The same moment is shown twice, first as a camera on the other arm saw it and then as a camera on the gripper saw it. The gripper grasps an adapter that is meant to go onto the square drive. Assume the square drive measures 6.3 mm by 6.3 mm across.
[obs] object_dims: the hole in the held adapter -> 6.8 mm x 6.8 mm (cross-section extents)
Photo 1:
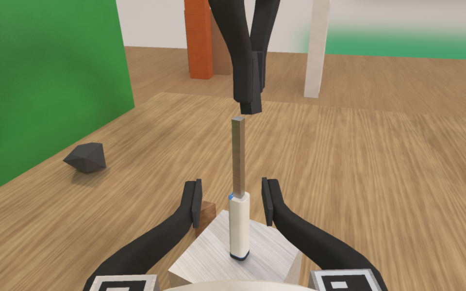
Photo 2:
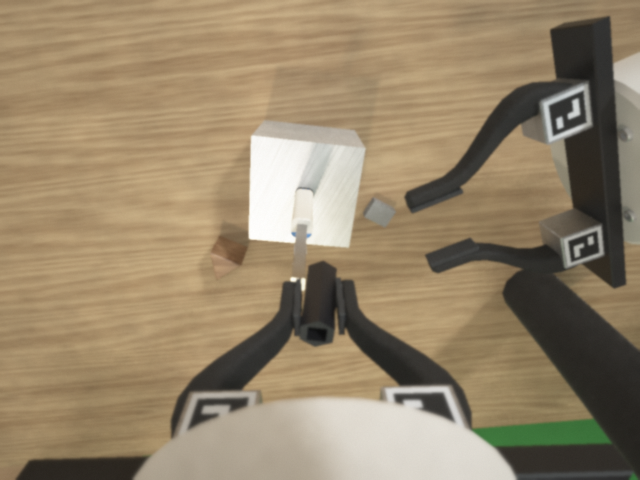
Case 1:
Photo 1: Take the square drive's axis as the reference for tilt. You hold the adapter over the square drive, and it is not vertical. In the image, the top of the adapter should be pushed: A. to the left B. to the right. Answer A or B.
B
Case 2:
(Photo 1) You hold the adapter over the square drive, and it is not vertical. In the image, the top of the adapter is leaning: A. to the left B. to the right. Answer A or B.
A
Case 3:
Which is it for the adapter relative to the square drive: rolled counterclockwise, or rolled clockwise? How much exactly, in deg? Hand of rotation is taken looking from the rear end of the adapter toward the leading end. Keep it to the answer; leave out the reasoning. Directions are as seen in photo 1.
1° counterclockwise
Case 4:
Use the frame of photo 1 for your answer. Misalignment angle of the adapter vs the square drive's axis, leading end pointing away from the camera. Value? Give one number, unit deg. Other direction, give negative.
-7
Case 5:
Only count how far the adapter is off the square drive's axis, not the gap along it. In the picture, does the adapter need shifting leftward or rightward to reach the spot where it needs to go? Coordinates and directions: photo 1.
It needs shifting leftward.
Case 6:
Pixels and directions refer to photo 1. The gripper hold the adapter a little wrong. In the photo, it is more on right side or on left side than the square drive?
Right side
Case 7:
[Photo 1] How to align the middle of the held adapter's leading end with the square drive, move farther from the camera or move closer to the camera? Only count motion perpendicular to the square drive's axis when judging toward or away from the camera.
Farther
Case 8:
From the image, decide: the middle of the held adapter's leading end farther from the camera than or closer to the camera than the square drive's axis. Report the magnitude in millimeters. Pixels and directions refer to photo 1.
14.4 mm closer
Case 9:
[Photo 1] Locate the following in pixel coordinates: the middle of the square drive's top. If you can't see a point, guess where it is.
(238, 118)
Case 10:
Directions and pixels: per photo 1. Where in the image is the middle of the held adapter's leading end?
(251, 111)
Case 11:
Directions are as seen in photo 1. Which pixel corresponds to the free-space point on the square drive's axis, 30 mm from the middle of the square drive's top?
(237, 69)
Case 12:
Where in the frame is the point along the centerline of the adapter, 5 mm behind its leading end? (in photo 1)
(250, 103)
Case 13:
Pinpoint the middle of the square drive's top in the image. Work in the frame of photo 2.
(297, 284)
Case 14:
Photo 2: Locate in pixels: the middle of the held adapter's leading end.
(321, 272)
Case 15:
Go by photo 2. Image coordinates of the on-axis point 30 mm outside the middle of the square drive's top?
(294, 329)
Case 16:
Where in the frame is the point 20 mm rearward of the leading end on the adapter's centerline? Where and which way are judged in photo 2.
(319, 308)
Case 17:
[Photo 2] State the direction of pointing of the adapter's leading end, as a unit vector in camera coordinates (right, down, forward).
[0.06, -0.57, 0.82]
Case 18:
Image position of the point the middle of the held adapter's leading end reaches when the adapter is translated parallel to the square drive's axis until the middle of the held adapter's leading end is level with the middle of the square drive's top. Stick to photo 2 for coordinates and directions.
(321, 260)
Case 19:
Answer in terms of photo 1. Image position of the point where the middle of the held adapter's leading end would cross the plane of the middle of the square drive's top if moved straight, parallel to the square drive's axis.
(251, 128)
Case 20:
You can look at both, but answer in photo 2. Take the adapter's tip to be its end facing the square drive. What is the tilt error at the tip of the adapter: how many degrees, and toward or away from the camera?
8° toward the camera
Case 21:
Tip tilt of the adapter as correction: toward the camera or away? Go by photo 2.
As correction, the tip should be tilted 8° away from the camera.
